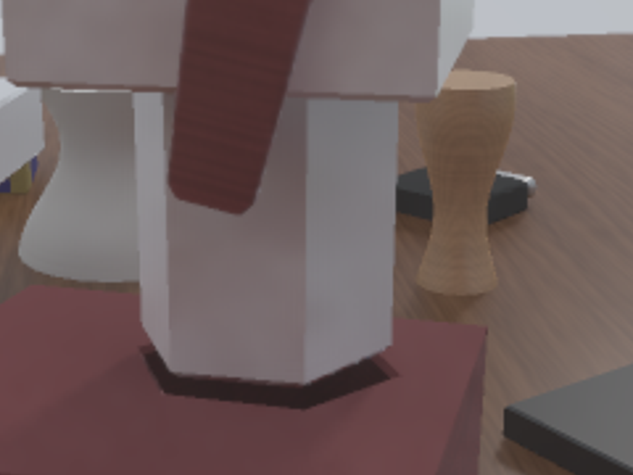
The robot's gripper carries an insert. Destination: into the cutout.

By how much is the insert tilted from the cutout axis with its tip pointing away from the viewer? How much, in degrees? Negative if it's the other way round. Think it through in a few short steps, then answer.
If it were straight, the insert would be seen about 72° from end-on
It's seen about 68° from end-on
Its tail end leans 72 - 68 = 4° toward the viewer, so its tip points away from the viewer
=> +4

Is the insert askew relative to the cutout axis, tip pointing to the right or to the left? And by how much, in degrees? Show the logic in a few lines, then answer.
Tip at x=263, y=341
20 mm back along its center line: x=263, y=216
If it were straight, that would be at x=265, y=214
The difference has a component of 2.4 px to the left
At about 6.73 px/mm, that's 2.4 / 6.73 = 0.4 mm
Its tail end leans asin(0.4 / 20) = 1° that way, so its tip points to the right
=> Right, 1°

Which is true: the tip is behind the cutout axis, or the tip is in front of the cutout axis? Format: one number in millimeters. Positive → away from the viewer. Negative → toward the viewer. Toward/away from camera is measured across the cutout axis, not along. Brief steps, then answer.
Tip at x=263, y=341, cutout at x=265, y=361
Gap along the axis ≈ 2.6 mm
Pushed straight in, it lands at x=263, y=357
Its miss has a component of 3.4 px away from the viewer
Scale that way ≈ 2.13 px/mm
Offset = 3.4 / 2.13 = 1.6 mm
=> +1.6
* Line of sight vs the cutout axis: 71°
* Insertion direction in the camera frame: [-0.01, 0.96, 0.28]
